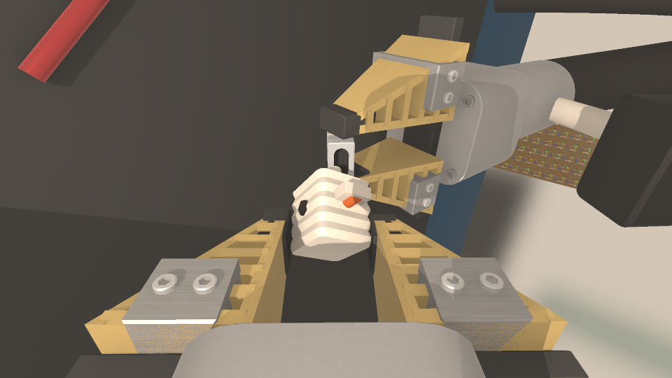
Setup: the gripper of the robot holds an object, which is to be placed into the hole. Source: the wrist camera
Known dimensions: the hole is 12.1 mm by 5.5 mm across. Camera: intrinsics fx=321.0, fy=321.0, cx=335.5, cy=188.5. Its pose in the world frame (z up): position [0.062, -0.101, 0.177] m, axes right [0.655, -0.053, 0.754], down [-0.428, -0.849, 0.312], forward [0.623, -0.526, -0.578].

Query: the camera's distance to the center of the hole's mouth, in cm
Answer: 11.9 cm
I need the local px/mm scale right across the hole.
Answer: 2.7
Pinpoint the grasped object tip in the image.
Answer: [329, 173]
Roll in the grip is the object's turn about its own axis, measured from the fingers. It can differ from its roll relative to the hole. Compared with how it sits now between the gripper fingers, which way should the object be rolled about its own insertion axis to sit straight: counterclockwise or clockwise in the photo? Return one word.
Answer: counterclockwise
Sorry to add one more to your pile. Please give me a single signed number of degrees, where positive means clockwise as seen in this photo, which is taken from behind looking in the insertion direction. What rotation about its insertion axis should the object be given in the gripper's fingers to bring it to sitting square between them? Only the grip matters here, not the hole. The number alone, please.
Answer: -31
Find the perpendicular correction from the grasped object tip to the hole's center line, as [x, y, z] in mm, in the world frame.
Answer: [3.1, 2.3, 3.2]
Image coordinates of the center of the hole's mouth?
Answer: [341, 163]
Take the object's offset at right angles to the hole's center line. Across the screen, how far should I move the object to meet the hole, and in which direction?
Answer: 4.5 mm to the right
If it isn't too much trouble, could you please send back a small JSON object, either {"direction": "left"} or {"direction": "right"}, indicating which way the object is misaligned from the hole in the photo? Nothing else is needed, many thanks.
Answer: {"direction": "left"}
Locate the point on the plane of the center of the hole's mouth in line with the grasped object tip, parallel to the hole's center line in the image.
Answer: [329, 169]
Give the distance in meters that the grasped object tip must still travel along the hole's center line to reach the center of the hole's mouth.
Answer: 0.0027 m
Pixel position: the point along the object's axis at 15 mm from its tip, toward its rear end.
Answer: [329, 210]
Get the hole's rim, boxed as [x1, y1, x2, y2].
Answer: [333, 148, 348, 177]
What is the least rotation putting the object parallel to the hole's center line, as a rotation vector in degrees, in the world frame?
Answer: [-21, 3, -22]
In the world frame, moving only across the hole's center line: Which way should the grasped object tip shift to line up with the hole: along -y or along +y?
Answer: +y
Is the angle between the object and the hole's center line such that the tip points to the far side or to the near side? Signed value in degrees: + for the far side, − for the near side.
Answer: -30
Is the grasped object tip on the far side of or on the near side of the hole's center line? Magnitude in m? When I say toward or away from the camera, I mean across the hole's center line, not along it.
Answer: 0.0022 m to the far side
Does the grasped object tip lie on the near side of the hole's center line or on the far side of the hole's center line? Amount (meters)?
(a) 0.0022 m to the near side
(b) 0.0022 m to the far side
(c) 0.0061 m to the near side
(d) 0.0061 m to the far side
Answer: b
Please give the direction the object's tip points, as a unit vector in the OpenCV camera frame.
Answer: [-0.01, -0.88, 0.47]
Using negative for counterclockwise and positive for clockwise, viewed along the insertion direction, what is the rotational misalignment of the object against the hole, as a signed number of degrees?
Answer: +31°
